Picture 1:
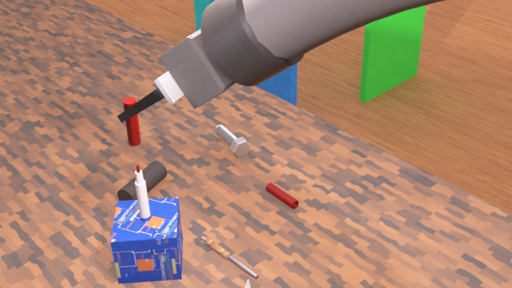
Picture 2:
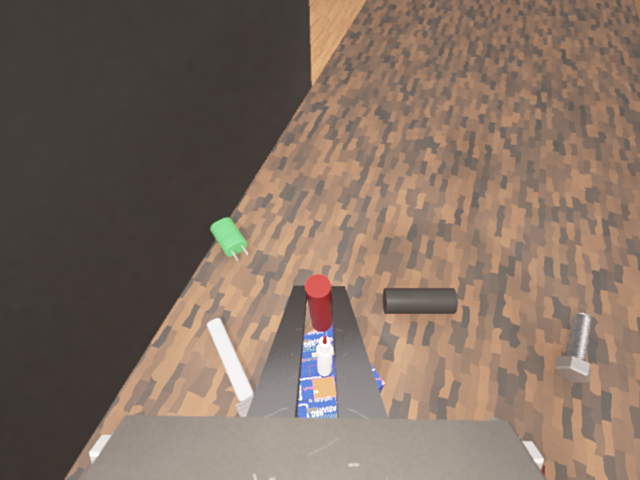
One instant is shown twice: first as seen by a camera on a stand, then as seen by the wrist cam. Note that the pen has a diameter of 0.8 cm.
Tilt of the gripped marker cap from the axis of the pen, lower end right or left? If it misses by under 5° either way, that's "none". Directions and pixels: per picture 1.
none
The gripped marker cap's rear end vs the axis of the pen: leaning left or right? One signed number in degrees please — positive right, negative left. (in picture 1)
1
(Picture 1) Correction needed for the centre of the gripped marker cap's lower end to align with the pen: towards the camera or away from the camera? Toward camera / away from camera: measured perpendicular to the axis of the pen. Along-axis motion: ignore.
away
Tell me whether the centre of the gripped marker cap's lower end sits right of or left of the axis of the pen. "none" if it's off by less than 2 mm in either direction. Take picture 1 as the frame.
none
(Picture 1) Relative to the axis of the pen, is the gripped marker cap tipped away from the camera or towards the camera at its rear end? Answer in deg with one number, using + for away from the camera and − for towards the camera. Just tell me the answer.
-4
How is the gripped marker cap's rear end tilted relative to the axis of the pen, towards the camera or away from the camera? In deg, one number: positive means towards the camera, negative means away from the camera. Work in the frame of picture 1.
4
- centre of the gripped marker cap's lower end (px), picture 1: (134, 142)
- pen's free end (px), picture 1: (137, 165)
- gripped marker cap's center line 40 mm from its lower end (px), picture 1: (130, 108)
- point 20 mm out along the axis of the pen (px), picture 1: (134, 148)
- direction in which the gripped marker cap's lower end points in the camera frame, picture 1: [-0.02, 0.80, 0.60]
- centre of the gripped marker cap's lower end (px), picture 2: (321, 322)
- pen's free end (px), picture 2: (324, 337)
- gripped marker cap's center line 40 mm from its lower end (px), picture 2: (318, 293)
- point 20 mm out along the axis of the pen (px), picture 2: (324, 324)
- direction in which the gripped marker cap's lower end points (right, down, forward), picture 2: [0.04, 0.53, 0.85]
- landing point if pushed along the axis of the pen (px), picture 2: (322, 341)
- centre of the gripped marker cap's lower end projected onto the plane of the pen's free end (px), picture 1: (138, 166)
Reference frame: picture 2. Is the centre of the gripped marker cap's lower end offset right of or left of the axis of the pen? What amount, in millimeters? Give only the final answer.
left, 1.8 mm
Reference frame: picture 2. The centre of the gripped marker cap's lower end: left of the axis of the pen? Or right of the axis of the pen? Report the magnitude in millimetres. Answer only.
left, 1.8 mm
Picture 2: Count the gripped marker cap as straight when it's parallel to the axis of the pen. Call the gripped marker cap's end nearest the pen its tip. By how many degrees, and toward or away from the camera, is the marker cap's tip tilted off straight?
4 degrees, away from the camera.
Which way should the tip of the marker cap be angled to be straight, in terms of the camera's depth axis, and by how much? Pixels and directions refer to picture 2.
Toward the camera, 4°
